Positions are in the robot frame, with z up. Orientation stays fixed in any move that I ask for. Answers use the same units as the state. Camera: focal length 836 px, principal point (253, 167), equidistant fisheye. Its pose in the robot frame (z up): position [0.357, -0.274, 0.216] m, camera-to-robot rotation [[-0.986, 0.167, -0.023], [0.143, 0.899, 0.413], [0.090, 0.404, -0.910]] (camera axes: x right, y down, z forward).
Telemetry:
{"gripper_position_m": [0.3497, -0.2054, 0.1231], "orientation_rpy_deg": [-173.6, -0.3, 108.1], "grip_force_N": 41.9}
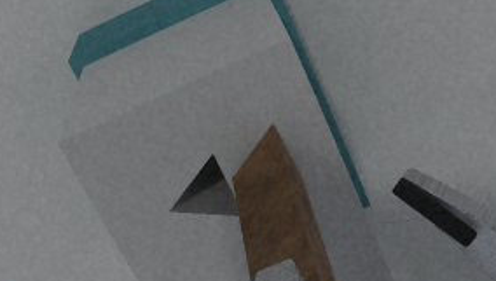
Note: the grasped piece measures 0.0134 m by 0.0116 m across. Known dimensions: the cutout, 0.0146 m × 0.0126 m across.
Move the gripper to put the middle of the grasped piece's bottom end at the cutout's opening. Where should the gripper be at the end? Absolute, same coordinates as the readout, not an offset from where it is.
[0.3619, -0.1997, 0.1213]
